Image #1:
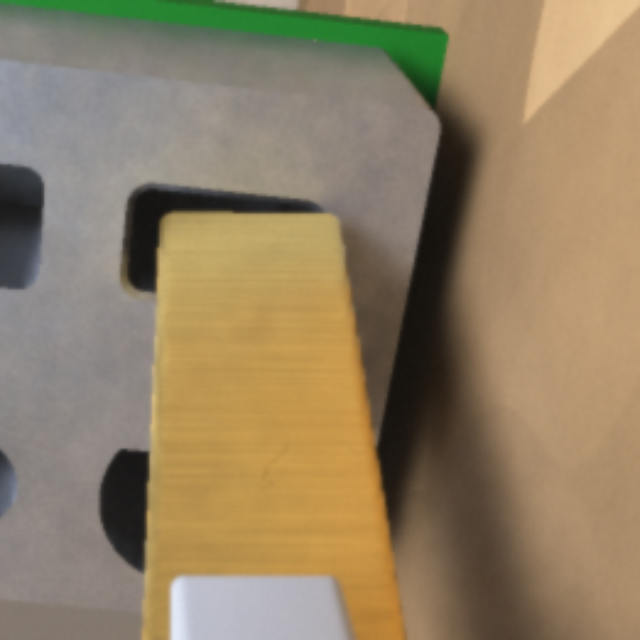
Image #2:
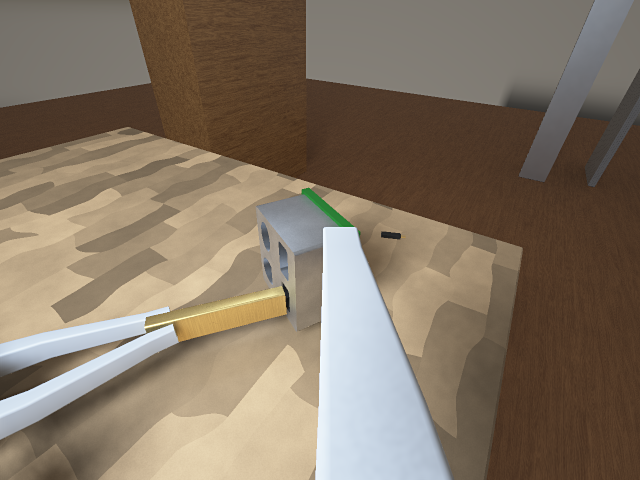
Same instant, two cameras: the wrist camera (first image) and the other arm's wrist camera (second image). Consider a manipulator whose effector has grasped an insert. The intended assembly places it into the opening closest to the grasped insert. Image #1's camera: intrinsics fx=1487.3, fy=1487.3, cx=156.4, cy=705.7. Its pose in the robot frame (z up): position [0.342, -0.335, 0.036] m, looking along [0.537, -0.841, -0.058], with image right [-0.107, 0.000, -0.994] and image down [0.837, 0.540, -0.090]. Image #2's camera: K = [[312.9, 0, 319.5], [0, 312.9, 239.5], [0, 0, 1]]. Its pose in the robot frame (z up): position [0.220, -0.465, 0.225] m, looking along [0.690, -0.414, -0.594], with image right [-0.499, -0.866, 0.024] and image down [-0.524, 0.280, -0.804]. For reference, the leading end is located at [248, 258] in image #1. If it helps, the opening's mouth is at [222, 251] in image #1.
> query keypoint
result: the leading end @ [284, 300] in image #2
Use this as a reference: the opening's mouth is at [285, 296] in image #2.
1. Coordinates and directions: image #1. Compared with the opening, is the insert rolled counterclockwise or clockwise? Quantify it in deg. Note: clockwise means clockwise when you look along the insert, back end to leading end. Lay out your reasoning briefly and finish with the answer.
Across its leading end, its midline runs from [159, 257] to [338, 258]
Matched to the opening, that would run from [160, 248] to [336, 267]
So it's rolled about 6° counterclockwise
Answer: Counterclockwise, 6°
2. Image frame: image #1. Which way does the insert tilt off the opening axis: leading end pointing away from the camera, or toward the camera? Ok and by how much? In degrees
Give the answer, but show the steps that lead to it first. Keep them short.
If it were straight, the insert would be seen about 16° from end-on
It's seen about 26° from end-on
Its back end leans 26 - 16 = 10° away from the camera, so its leading end points toward the camera
Answer: Toward, 10°
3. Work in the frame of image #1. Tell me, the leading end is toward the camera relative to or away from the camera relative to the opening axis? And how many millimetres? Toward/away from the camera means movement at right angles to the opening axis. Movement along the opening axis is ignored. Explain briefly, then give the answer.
Image #1: leading end at [248, 258], opening at [222, 251]
Image #2: leading end at [284, 300], opening at [285, 296]
Let g be the gap along the axis, d the offset away from image #1's camera, and s the offset to the right in image #1
s ≈ 3.3 mm
In image #1 it looks 1.4 mm out along the axis: 0.27 g + 0.96 d - 0.03 s = 1.4
In image #2 it looks 2.1 mm out along the axis: 0.96 g + 0.22 d + 0.14 s = 2.1
Solving: g = 1.4 mm, d = 1.2 mm
Answer: Away, 1.2 mm
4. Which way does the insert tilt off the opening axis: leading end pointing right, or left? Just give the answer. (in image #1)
Right
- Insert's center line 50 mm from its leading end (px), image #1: [260, 464]
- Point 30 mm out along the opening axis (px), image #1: [232, 322]
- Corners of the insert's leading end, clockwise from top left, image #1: [159, 212], [341, 213], [334, 301], [159, 300]
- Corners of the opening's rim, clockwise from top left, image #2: [281, 281], [288, 291], [289, 311], [282, 301]
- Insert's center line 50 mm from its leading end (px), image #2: [225, 314]
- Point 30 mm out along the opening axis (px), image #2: [252, 309]
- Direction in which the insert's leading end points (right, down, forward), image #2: [0.94, -0.18, 0.29]
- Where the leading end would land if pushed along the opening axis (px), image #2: [285, 299]
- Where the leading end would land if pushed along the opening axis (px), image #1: [248, 254]
